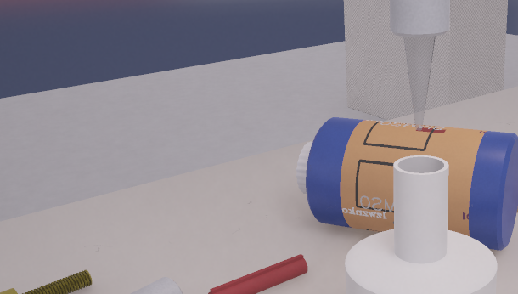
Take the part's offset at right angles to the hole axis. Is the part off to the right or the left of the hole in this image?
The left
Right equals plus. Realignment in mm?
1 mm
